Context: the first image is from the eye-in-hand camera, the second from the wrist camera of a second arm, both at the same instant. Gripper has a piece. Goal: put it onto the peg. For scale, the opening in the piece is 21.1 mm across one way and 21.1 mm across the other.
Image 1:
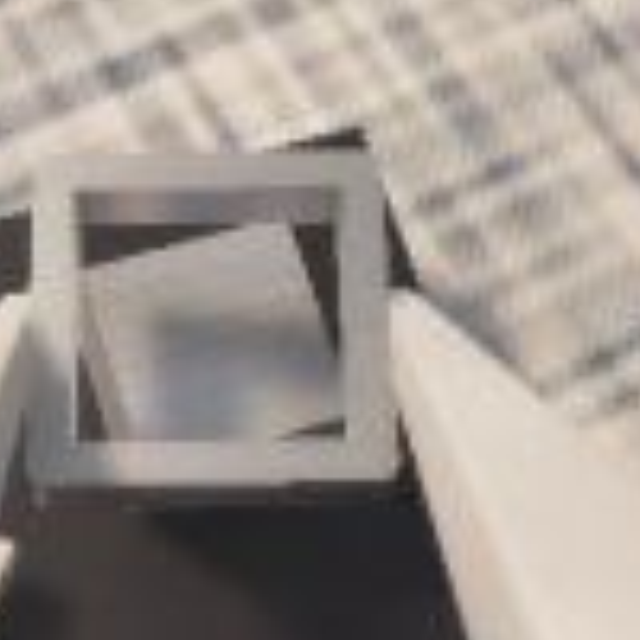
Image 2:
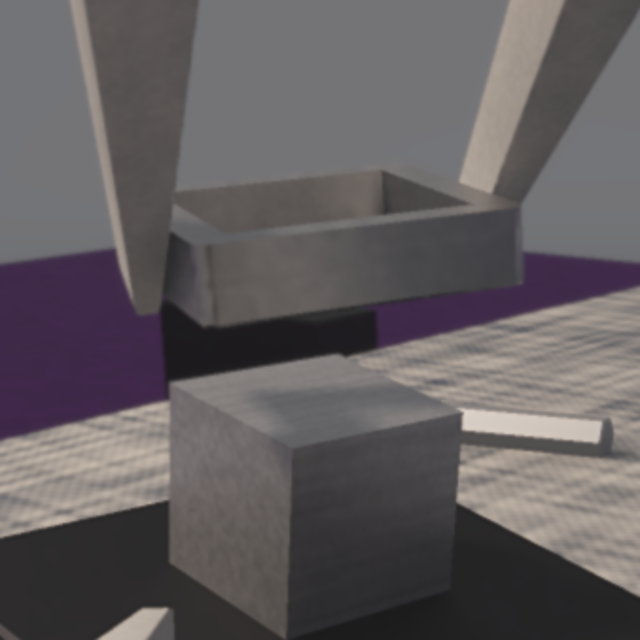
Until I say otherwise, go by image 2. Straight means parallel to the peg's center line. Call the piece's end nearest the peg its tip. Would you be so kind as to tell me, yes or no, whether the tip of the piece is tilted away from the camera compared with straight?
No
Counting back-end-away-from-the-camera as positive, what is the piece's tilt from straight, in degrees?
2 degrees
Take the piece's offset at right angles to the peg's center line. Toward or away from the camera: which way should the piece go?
Away from the camera
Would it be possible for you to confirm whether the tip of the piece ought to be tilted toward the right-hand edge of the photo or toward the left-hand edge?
It ought to be tilted toward the left-hand edge.
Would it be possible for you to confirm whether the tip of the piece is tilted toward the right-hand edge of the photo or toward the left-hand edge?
It is tilted toward the right-hand edge.
